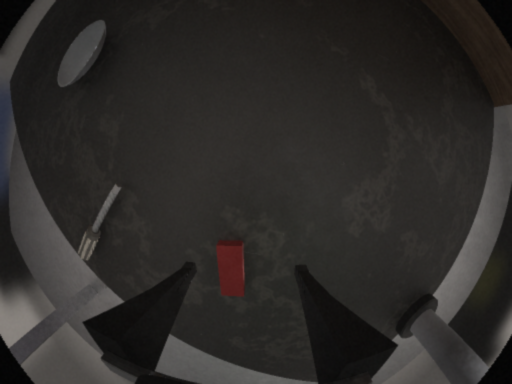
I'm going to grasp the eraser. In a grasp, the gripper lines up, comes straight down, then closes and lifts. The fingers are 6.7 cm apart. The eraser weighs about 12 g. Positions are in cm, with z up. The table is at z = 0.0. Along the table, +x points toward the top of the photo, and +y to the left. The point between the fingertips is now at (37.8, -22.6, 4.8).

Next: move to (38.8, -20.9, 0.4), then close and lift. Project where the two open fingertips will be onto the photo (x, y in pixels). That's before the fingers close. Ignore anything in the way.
(194, 231) and (267, 233)

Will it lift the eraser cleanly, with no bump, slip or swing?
No
